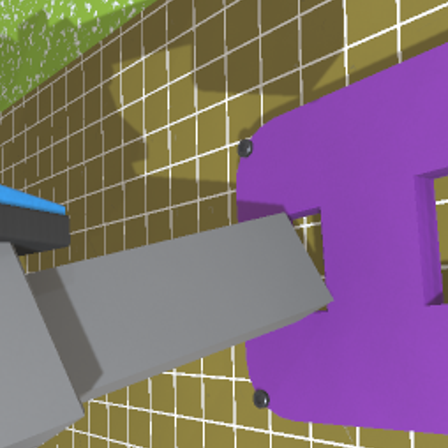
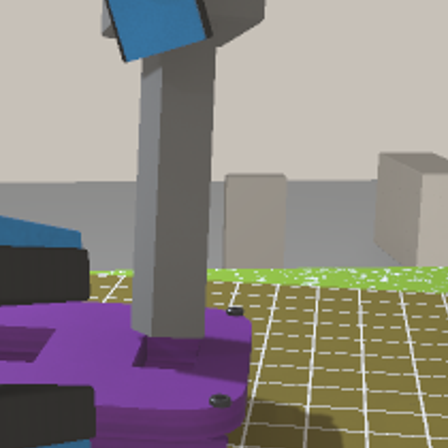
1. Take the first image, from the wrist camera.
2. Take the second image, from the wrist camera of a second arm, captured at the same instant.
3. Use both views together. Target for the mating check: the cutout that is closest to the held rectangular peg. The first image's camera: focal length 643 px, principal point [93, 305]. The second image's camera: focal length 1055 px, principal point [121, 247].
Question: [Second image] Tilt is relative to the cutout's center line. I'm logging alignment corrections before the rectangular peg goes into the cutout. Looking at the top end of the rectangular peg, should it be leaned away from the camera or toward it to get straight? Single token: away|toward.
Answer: toward

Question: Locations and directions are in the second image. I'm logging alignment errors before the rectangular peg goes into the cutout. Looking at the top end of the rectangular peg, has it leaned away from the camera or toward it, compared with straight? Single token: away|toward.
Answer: away

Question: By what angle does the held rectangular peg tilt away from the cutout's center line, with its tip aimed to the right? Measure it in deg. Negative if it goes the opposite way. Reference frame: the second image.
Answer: -2

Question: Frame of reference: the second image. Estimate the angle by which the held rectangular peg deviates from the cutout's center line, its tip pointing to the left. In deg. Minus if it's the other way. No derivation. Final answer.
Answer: +2

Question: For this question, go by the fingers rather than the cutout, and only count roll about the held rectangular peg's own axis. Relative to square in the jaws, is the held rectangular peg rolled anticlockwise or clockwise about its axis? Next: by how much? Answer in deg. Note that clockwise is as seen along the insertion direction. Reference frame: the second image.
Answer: 20 degrees anticlockwise

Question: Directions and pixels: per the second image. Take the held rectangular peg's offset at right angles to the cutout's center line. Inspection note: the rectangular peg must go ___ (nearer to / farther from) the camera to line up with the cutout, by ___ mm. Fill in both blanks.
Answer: Nearer to, 2.0 mm

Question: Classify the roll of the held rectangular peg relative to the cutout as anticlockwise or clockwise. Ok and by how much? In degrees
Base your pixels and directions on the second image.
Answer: 20 degrees anticlockwise
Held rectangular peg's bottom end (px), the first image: [290, 267]
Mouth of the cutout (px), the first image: [298, 261]
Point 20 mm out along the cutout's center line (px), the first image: [244, 259]
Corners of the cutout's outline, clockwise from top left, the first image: [273, 217], [318, 206], [325, 309], [280, 314]
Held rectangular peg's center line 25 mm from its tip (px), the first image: [222, 289]
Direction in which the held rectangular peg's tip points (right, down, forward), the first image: [0.82, -0.23, 0.52]
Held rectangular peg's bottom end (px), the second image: [165, 333]
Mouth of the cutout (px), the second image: [168, 350]
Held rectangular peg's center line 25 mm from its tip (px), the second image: [169, 241]
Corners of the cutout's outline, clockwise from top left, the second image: [146, 334], [200, 336], [192, 369], [133, 366]
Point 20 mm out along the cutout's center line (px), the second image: [169, 279]
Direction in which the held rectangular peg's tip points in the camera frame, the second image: [-0.04, 1.00, 0.00]
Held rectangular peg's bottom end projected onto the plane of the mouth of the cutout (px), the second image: [165, 348]
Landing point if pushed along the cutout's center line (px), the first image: [302, 268]

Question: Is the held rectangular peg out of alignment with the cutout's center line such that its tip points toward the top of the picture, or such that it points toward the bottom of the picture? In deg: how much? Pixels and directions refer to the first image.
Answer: 13 degrees up
